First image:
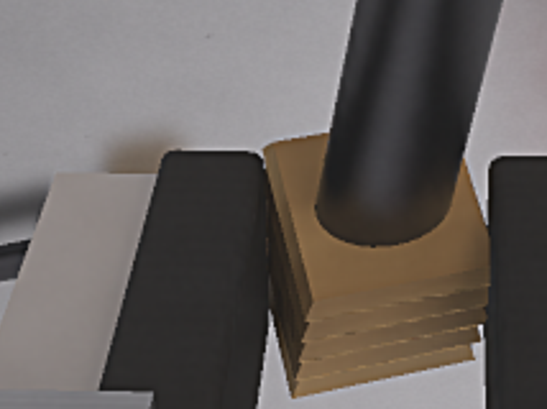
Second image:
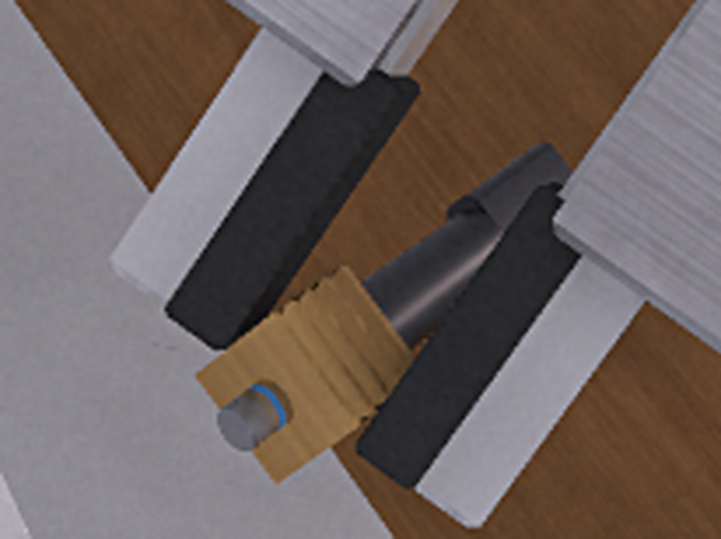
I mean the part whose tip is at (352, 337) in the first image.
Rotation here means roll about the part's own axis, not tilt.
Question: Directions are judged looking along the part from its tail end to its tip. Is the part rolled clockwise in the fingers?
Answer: no
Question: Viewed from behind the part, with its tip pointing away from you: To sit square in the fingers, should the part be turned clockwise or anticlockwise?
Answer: clockwise
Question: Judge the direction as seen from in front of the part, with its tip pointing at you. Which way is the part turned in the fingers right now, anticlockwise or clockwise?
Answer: clockwise
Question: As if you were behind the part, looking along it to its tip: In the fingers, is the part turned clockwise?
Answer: no
